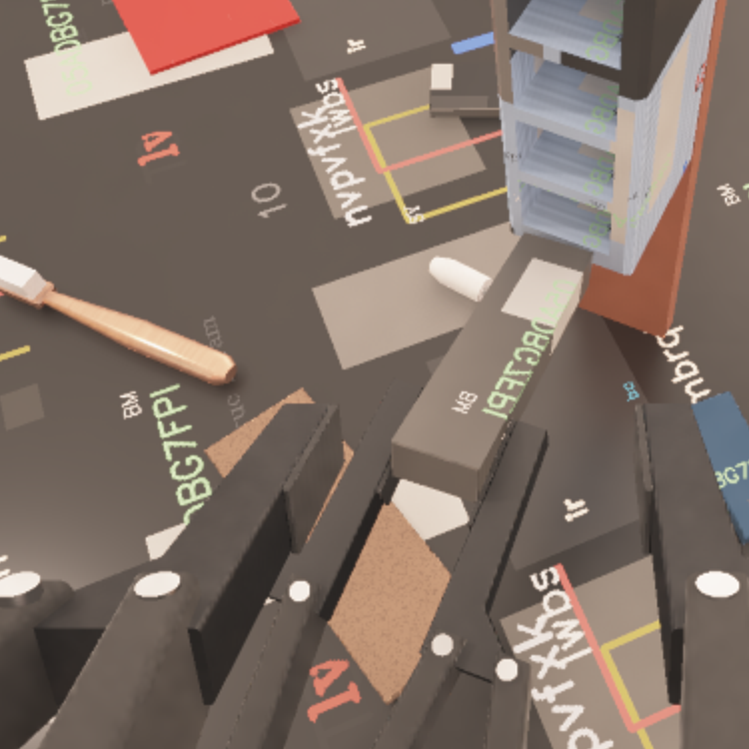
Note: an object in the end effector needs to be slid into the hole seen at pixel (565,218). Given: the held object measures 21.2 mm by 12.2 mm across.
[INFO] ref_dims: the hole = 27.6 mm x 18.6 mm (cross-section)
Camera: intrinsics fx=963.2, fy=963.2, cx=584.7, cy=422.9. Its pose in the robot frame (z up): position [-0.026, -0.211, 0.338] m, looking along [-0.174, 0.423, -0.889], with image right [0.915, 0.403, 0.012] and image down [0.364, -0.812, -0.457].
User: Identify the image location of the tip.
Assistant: (557, 258)
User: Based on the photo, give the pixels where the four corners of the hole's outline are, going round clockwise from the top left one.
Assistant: (519, 180), (611, 213), (609, 255), (522, 224)
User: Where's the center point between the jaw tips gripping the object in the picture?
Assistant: (471, 411)
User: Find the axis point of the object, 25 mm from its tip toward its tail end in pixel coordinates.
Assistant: (528, 308)
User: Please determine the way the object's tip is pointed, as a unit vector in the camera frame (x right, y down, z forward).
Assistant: [0.29, -0.66, 0.69]
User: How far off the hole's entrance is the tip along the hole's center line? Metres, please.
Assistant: 0.0043 m
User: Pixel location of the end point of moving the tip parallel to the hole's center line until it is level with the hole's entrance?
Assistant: (563, 247)
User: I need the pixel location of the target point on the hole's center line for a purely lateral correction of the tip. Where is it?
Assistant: (558, 229)
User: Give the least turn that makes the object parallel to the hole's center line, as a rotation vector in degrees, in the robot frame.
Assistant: [18, 0, -5]
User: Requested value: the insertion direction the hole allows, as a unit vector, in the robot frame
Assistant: [0.00, 1.00, 0.00]
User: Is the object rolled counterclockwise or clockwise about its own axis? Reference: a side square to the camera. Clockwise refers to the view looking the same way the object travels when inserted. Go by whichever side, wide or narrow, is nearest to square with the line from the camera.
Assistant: Counterclockwise
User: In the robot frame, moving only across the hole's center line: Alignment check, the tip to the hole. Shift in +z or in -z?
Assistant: +z
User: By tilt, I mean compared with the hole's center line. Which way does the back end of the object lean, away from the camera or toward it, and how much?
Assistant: Toward the camera, 19 degrees.
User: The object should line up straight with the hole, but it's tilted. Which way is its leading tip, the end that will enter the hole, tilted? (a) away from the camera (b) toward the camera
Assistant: a
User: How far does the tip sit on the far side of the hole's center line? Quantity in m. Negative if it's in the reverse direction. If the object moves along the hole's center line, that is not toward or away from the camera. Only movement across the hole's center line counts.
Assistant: 0.0131
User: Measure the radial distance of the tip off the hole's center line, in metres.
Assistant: 0.0136
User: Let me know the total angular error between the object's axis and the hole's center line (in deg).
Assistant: 19
